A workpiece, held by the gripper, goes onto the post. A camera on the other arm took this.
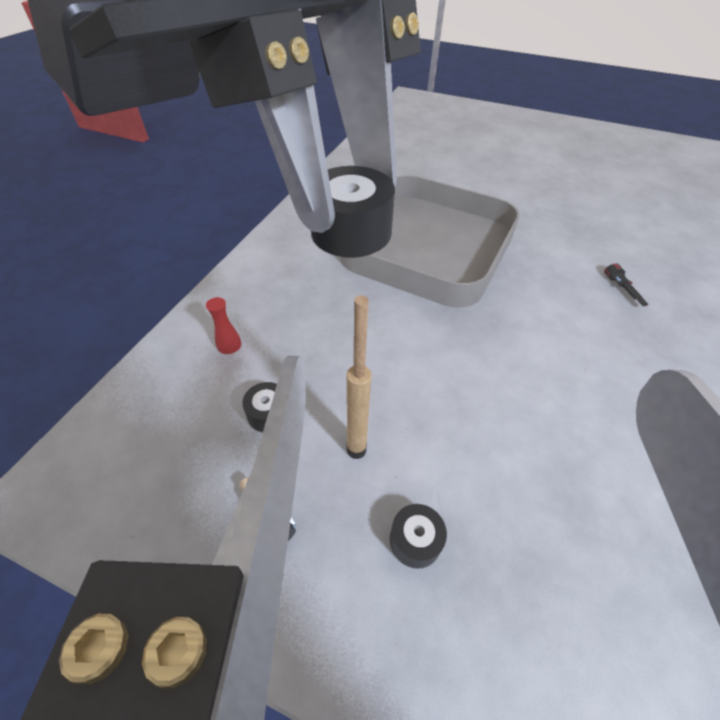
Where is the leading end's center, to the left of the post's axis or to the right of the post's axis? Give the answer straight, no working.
Left

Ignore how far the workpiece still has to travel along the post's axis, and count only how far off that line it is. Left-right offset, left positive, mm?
4.9 mm

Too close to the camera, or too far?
Too far.

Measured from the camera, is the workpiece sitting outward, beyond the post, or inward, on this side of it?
Outward

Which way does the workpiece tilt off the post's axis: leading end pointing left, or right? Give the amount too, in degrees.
Right, 1°

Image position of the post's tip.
(361,300)

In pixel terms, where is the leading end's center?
(351,233)

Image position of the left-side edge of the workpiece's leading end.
(311,233)

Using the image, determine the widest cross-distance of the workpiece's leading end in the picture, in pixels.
80 px

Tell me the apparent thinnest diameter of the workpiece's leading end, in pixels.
48 px

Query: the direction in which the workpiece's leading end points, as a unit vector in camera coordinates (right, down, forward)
[0.00, 0.62, 0.79]

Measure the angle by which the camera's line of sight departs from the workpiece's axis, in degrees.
55°

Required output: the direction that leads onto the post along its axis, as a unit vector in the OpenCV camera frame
[-0.02, 0.63, 0.77]

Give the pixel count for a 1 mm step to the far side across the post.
1.5

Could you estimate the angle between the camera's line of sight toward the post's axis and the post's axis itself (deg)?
47°

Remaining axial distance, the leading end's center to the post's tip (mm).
30.9 mm

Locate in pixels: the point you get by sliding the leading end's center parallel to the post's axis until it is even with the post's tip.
(351,290)
